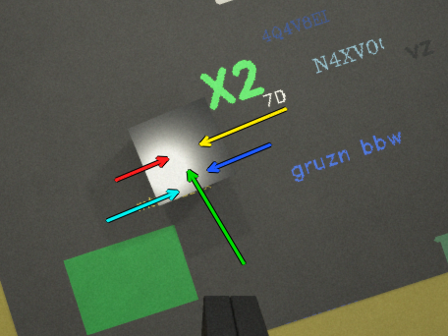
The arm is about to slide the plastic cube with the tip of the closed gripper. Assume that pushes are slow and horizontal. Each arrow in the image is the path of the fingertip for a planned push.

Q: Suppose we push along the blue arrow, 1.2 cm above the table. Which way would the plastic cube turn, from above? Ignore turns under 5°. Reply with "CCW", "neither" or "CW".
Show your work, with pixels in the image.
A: The push goes from [269, 144] to [209, 170].
In the image, it goes mostly left.
The center of mass is at [180, 153].
The push's line passes below the center of mass.
Pushing left, below the center of mass, turns it clockwise.
Answer: CW
